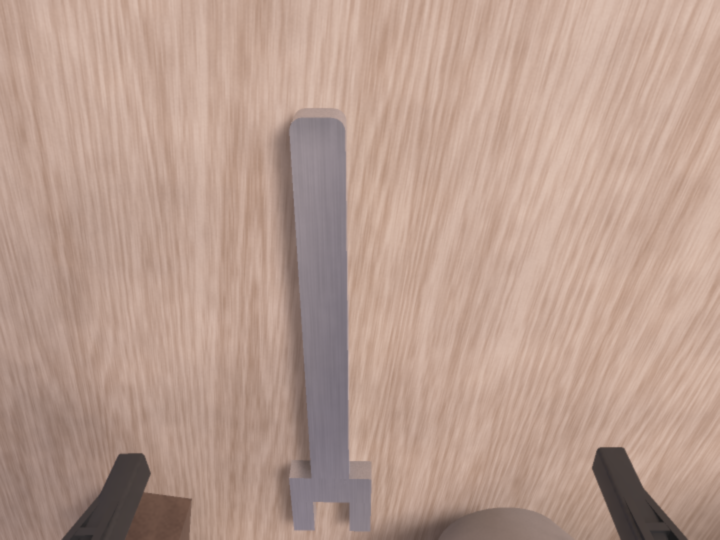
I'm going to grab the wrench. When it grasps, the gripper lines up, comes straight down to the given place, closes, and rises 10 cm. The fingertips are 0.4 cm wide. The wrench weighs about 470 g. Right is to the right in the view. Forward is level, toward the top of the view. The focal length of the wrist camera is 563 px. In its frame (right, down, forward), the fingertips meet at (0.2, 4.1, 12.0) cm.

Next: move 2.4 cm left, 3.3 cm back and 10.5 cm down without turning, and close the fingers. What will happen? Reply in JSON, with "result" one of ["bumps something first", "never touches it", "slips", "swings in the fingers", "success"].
{"result": "never touches it"}
